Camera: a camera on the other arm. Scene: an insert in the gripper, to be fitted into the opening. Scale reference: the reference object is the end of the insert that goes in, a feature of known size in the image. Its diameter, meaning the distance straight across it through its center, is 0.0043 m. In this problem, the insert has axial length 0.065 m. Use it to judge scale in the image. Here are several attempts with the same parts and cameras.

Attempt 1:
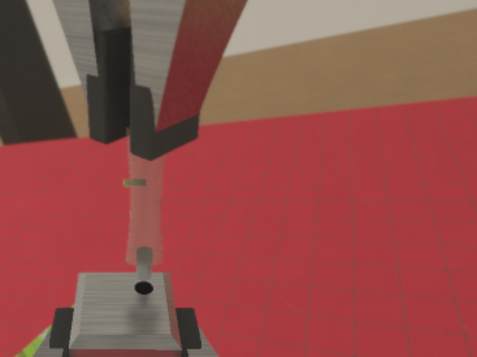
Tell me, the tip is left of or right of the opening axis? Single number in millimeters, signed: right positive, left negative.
0
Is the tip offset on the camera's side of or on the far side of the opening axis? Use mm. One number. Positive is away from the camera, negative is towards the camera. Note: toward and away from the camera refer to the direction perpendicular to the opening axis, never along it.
0

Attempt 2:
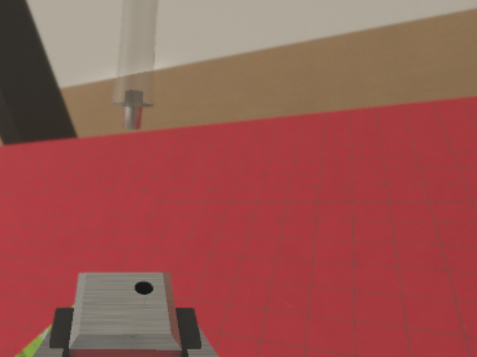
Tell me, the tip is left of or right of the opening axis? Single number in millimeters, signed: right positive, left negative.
-4
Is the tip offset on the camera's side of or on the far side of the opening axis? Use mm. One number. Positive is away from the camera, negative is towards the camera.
7

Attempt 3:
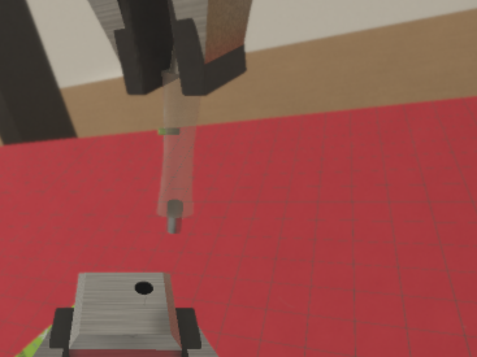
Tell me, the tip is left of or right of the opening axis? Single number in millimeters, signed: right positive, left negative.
7
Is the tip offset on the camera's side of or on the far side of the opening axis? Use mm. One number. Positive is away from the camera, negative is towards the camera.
9

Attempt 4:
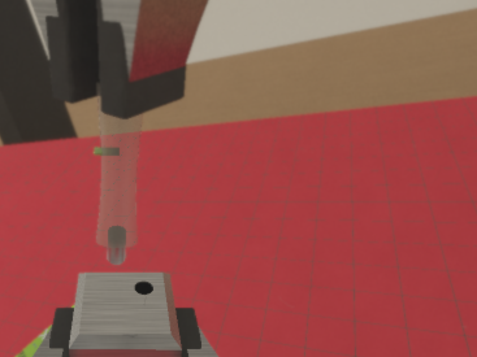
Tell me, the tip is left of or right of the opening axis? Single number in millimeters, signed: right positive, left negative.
-7
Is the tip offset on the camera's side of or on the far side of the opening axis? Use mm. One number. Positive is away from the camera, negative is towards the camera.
-8

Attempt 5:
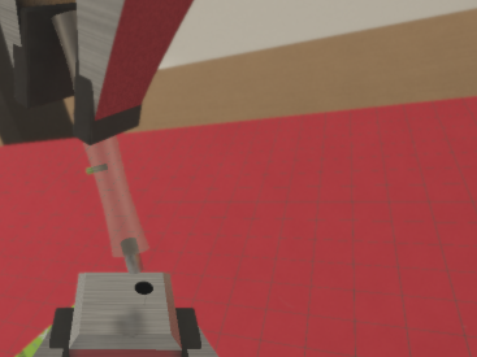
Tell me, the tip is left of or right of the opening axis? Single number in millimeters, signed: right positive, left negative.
-2
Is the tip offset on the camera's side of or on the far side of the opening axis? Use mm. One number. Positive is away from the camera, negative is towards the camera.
-2

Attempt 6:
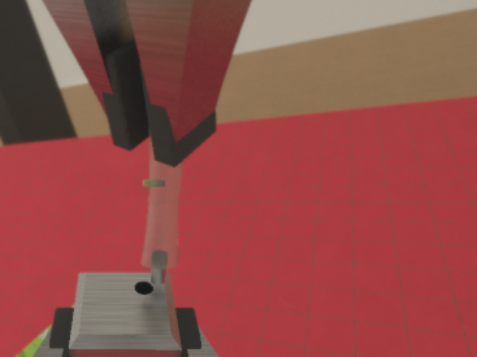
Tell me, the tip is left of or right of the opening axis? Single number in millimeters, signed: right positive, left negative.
4
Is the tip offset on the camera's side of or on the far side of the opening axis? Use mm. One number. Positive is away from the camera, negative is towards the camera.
1

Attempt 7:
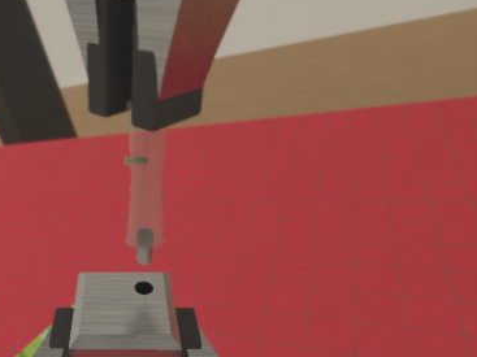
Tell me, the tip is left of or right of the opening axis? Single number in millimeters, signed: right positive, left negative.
0
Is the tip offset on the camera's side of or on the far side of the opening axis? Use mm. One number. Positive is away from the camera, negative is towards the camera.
0

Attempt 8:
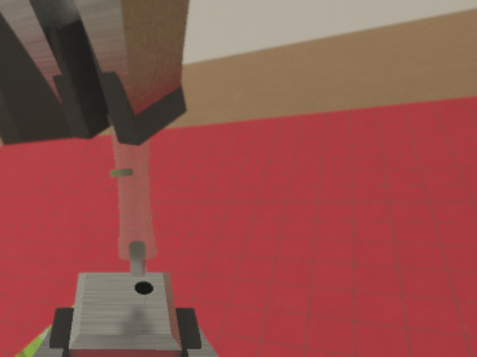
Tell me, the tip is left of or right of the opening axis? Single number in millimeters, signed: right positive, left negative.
-1
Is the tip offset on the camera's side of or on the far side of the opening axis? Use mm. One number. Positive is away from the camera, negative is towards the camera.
-2
